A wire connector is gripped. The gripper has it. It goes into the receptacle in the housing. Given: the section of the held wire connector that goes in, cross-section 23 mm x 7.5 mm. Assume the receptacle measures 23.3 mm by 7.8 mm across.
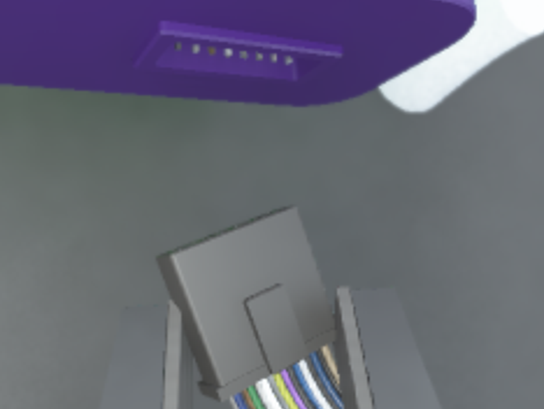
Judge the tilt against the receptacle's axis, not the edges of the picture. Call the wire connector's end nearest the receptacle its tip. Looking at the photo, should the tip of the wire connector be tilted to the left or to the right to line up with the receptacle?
To the right.

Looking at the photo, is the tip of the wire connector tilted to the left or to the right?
To the left.

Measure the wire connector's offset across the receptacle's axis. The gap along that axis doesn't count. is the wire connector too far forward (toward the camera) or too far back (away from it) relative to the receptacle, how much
too far back, 10.5 mm

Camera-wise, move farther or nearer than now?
Nearer

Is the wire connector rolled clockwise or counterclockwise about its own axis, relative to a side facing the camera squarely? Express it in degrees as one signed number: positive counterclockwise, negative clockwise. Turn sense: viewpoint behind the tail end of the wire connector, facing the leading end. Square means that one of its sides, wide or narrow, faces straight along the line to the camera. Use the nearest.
-25

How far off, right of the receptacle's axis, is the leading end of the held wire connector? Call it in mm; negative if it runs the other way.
-4.7

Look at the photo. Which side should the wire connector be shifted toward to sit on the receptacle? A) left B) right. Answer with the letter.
B

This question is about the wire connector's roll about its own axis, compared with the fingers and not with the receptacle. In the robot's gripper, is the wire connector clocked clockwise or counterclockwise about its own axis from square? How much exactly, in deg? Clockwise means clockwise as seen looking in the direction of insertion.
28° clockwise

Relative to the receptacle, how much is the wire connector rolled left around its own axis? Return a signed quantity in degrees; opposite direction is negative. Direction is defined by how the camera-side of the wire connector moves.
2

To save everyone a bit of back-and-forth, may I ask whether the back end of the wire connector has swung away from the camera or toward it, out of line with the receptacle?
Away

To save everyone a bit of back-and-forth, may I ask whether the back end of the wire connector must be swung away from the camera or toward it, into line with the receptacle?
Toward

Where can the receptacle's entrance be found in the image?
[241, 63]

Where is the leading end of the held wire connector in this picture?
[227, 229]

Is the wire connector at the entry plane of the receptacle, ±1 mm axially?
No

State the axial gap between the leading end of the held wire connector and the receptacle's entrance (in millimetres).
22.0

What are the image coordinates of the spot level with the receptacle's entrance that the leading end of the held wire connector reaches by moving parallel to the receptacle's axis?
[212, 91]
